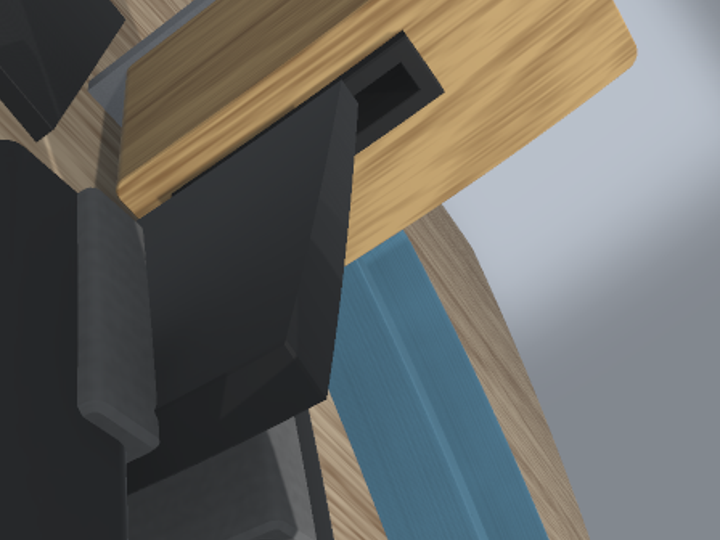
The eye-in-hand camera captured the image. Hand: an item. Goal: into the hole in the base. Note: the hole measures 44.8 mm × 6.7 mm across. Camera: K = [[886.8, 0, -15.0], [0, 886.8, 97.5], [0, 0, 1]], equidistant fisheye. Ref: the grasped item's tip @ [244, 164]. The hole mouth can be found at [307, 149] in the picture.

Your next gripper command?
Swing the item's back end 9° right and 18° farther from the camera, pivoting on its tip. Shift the item 11 mm right and 6 mm farther from the camera. Then guide it straight in.

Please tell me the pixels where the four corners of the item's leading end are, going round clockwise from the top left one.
[137, 219], [341, 79], [358, 103], [152, 241]

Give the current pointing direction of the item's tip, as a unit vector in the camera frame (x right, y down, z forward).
[0.41, -0.18, 0.89]

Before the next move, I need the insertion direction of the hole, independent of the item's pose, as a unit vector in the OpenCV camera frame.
[0.18, -0.44, 0.88]

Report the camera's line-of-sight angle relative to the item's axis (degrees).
16

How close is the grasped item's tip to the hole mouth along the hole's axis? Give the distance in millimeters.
10 mm

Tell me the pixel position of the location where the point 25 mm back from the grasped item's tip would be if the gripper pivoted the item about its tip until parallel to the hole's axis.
[257, 253]

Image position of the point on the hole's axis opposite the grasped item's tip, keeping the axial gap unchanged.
[316, 179]

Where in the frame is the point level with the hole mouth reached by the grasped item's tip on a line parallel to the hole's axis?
[240, 134]
